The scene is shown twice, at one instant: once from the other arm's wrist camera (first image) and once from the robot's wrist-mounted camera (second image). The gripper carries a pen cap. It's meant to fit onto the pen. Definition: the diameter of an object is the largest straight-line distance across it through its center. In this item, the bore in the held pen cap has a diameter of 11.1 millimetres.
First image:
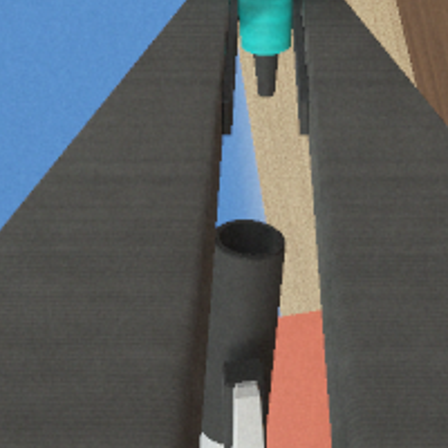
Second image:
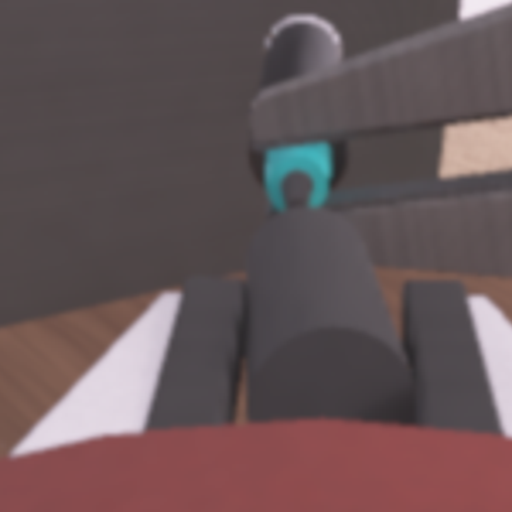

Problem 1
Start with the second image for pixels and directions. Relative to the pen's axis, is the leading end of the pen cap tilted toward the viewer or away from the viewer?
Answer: away

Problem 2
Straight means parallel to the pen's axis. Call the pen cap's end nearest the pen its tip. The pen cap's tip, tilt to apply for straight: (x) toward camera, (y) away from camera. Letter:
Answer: x

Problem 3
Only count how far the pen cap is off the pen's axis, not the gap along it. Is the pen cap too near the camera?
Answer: Yes

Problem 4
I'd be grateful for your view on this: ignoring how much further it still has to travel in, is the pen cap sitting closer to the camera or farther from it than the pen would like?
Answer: closer

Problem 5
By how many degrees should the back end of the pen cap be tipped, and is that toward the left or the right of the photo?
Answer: 3°, toward the left.

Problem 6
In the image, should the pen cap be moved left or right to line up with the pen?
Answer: Left
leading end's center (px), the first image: (248, 238)
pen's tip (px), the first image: (266, 93)
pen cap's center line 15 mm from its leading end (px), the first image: (242, 308)
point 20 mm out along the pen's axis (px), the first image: (267, 191)
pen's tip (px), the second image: (296, 208)
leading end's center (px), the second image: (306, 265)
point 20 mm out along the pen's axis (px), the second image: (293, 267)
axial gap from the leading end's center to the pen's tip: 28.6 mm
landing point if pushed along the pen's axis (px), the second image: (308, 182)
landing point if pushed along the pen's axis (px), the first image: (246, 99)

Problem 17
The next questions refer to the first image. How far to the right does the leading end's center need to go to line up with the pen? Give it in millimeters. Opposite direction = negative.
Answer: 3.6

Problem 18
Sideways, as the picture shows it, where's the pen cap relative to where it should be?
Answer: Too far left

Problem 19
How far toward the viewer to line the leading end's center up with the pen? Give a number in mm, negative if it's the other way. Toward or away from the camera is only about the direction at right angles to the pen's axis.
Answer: -2.1
